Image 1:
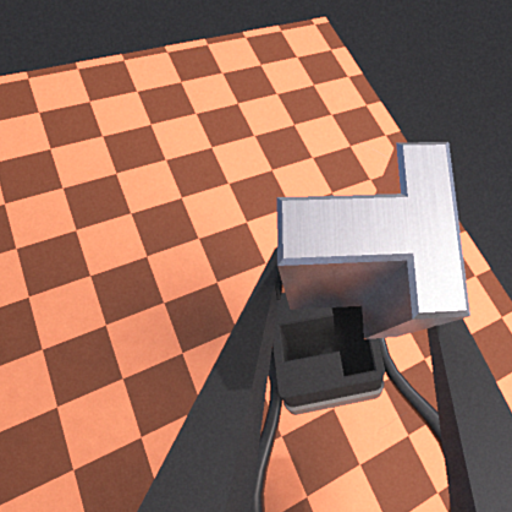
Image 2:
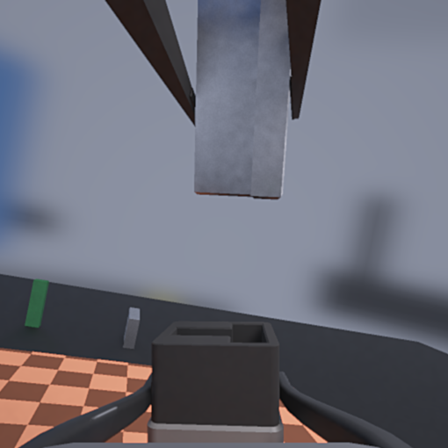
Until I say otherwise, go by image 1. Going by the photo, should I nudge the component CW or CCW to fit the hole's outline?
Nudge it 6.9° CCW.

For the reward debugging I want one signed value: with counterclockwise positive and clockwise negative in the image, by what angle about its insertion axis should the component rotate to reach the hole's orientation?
6.9°

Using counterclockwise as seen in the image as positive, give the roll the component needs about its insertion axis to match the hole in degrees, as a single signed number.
6.9

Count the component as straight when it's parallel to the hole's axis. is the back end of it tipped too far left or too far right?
right

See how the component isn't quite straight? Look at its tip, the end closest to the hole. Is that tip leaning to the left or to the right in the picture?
Left

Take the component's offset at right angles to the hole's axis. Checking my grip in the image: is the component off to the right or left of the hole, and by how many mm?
Right, 9.1 mm

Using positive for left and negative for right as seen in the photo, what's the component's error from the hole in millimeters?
-9.1 mm

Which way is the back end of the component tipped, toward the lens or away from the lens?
Toward the lens

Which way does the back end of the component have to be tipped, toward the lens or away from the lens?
Away from the lens

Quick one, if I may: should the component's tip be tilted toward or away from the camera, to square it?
Toward
